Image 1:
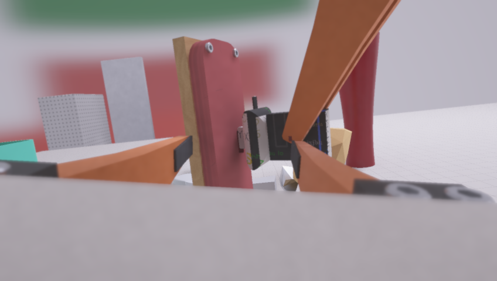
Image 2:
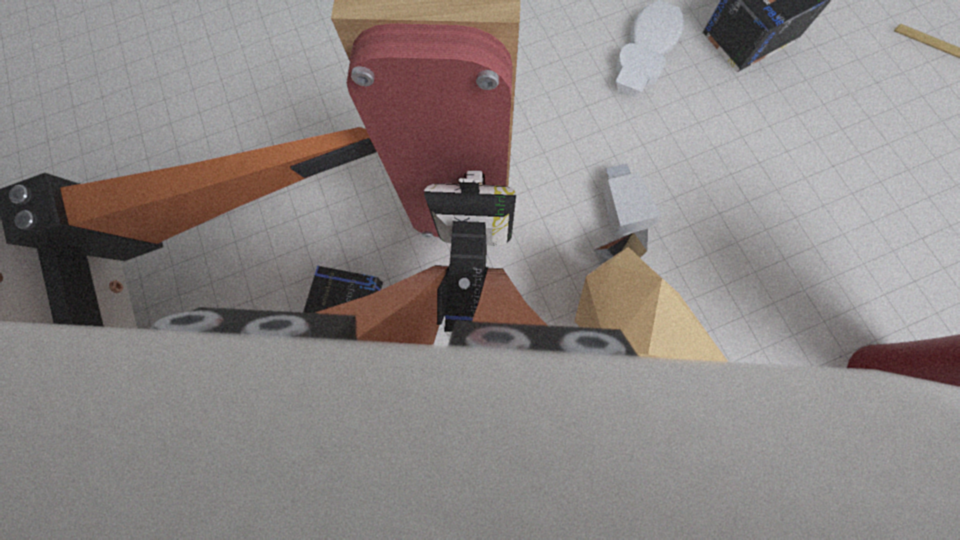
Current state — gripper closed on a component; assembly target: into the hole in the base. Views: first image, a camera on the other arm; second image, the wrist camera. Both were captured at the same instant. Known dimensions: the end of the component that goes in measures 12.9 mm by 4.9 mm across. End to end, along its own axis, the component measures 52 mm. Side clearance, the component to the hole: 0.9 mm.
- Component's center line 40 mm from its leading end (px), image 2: [467, 299]
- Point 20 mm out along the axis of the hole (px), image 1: [271, 140]
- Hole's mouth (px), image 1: [240, 141]
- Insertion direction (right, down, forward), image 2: [0.06, -0.96, 0.27]
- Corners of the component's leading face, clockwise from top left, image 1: [237, 127], [240, 126], [243, 146], [239, 148]
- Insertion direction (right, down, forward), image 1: [-0.90, 0.03, 0.44]
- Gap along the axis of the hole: 0 mm
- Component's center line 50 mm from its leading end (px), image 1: [325, 134]
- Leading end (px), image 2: [475, 179]
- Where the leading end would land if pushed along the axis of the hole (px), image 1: [240, 137]
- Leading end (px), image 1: [240, 137]
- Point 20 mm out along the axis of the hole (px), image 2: [471, 239]
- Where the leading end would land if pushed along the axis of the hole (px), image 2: [475, 179]
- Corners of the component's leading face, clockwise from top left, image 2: [467, 170], [481, 171], [482, 188], [469, 187]
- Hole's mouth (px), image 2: [475, 183]
